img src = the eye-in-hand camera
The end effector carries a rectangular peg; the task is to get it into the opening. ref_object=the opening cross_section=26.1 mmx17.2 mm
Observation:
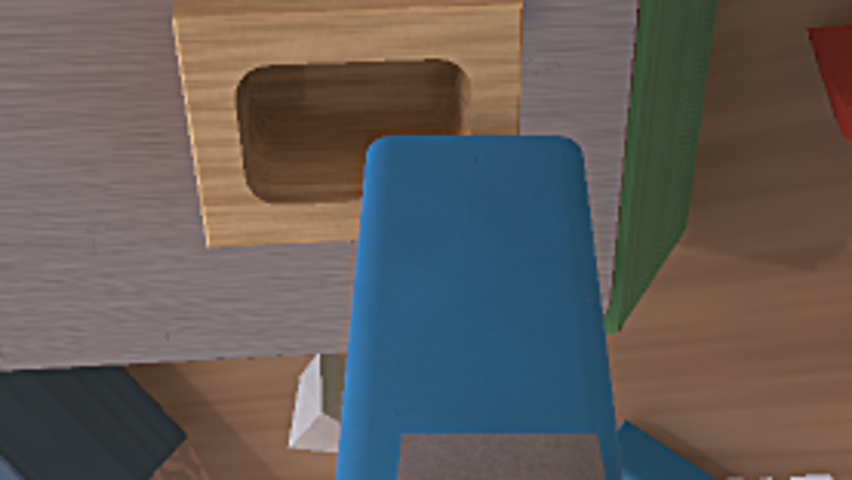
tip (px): (474, 197)
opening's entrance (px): (356, 134)
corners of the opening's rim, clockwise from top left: (230, 66), (472, 57), (471, 196), (248, 206)
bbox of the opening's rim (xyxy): [230, 57, 472, 206]
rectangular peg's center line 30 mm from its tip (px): (476, 361)
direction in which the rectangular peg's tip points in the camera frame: [0.00, -0.71, 0.71]
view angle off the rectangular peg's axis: 31.2°
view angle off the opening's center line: 28.8°
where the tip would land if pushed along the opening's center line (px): (470, 171)
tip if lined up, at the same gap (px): (358, 160)
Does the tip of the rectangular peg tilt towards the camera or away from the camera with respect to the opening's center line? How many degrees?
away, 0.6°
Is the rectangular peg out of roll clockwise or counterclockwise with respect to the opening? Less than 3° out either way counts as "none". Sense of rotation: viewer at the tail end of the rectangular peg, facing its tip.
none
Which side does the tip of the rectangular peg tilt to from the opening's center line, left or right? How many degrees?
right, 4.9°
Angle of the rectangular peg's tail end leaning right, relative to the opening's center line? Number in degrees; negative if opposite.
-4.9
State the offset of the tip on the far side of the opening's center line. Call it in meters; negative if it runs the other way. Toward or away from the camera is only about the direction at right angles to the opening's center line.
0.0064
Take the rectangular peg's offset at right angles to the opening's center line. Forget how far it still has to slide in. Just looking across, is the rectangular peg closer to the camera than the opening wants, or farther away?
farther away
